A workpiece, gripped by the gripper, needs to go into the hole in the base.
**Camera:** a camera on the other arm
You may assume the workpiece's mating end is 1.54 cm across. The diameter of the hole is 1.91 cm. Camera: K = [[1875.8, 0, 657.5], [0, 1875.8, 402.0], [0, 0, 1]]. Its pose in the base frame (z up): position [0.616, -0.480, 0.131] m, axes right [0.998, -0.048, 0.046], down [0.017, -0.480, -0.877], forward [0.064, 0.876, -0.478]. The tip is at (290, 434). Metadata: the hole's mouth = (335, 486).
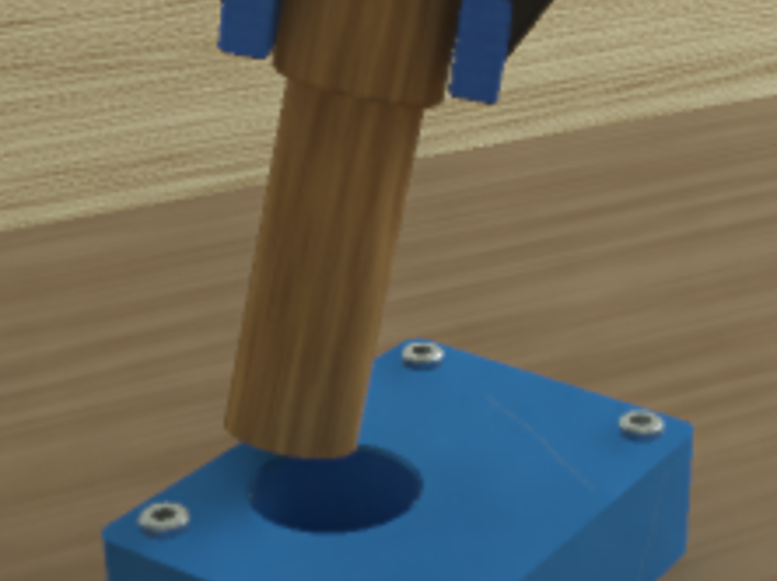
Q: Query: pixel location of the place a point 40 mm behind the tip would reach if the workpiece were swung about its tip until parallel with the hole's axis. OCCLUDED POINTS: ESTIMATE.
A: (272, 107)
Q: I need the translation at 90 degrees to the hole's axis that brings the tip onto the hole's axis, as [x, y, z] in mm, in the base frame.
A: [5.5, -4.9, 0.0]
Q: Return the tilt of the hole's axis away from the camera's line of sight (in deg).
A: 58.8 degrees
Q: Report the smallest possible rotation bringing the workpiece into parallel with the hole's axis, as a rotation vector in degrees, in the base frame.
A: [13, -11, 0]
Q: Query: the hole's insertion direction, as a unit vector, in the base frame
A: [0.00, 0.00, -1.00]
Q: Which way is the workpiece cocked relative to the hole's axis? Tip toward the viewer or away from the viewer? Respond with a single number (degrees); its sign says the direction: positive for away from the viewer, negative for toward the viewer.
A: -11.2
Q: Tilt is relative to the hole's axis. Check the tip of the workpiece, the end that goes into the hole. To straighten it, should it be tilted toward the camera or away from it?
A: Away from it
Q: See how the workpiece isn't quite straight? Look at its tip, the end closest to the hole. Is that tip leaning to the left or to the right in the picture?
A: Left
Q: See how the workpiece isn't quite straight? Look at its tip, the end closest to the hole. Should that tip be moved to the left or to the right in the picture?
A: Right
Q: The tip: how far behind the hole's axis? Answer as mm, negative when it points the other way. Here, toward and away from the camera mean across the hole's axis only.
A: 5.6
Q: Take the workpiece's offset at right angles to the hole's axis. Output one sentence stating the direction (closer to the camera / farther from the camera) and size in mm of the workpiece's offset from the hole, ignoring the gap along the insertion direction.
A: The workpiece is 5.6 mm farther from the camera.
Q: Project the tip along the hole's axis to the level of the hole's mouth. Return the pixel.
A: (292, 464)
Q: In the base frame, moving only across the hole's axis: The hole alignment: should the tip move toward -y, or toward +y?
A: -y
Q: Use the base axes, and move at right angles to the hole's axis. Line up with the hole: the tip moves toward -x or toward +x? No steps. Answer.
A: +x
